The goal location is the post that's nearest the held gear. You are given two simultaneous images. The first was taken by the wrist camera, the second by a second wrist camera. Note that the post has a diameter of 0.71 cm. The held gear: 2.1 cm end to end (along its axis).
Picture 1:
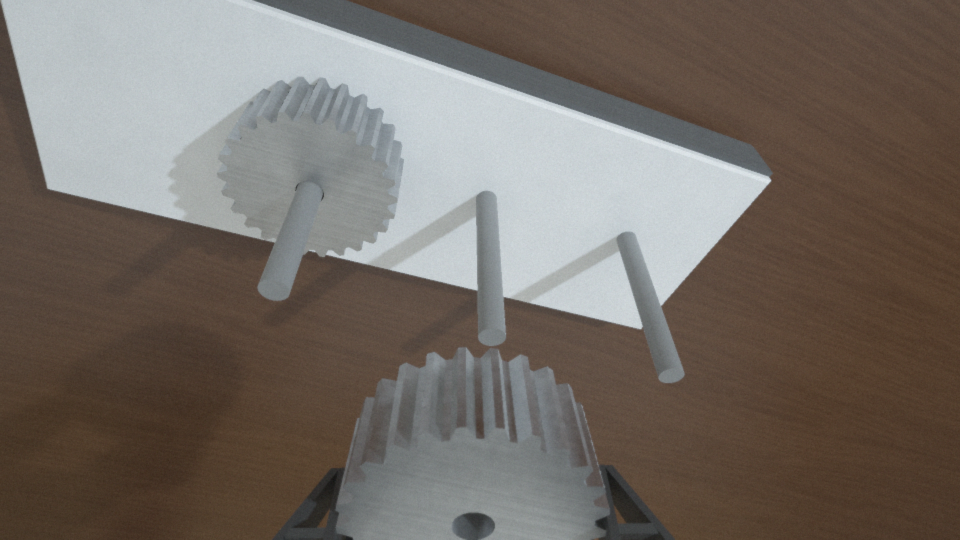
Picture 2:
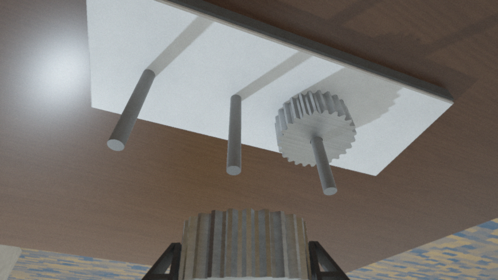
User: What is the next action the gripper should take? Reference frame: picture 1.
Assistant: Tilt the held gear's tail end 14.9° away from the viewer, pivoting on its leading end. Shift the held gear 5.3 mm to the right and 1.2 mm away from the viewer. Then guide it straight on.
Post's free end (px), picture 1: [492, 337]
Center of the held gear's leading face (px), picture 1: [471, 439]
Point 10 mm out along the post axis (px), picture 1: [493, 369]
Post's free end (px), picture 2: [233, 170]
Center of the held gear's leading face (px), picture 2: [244, 226]
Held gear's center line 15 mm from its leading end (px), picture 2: [244, 265]
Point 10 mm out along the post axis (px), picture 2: [233, 187]
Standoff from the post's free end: 28.8 mm
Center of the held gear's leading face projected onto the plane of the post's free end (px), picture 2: [244, 171]
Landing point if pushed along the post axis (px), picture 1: [471, 334]

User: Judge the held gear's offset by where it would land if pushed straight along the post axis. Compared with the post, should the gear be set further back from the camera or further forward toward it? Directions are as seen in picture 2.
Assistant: Further forward

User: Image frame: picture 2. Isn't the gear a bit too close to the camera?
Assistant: No
